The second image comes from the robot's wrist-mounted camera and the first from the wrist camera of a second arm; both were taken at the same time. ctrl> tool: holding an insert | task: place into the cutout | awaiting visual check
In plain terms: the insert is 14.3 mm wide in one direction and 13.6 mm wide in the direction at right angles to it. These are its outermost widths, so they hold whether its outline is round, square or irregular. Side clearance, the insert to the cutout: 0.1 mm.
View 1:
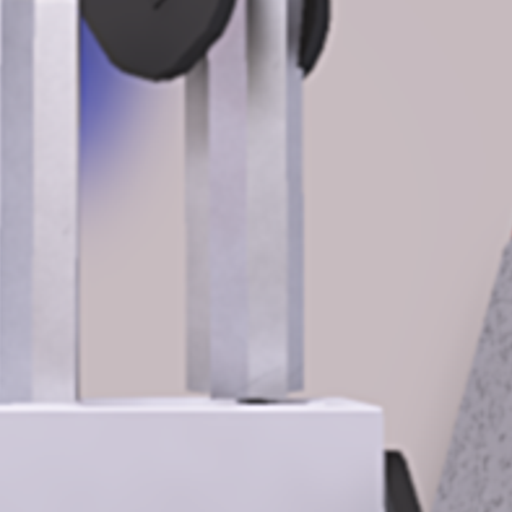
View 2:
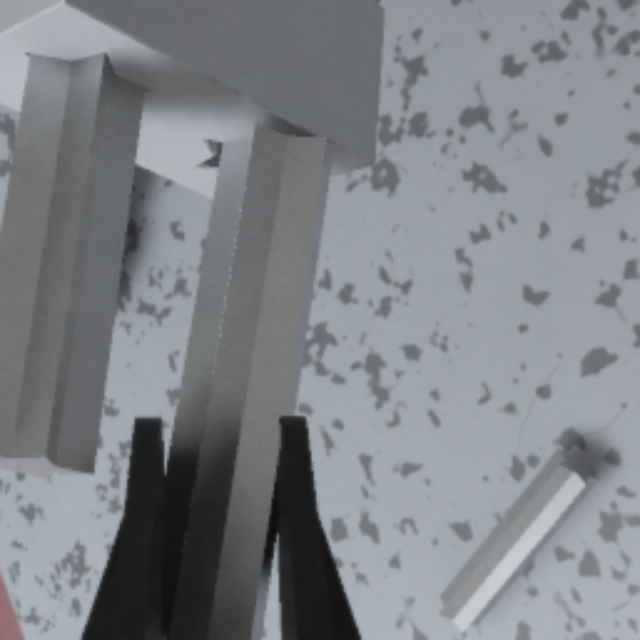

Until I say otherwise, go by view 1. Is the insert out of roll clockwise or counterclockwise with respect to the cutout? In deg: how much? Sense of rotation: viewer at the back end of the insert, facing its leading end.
20° clockwise

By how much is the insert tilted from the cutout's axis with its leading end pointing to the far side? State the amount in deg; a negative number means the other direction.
5

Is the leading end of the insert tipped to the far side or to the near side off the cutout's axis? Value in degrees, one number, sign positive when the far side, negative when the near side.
5

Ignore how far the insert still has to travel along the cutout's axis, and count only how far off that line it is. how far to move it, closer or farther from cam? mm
closer, 7.7 mm

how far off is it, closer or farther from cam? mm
farther, 7.7 mm
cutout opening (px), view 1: [268, 402]
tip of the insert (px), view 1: [246, 393]
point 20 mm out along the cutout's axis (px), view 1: [267, 227]
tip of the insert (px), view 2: [281, 147]
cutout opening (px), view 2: [248, 160]
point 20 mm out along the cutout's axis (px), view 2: [234, 305]
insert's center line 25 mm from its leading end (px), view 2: [250, 338]
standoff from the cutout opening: 0.8 mm
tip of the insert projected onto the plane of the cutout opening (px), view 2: [282, 141]
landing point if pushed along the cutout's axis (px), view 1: [246, 399]
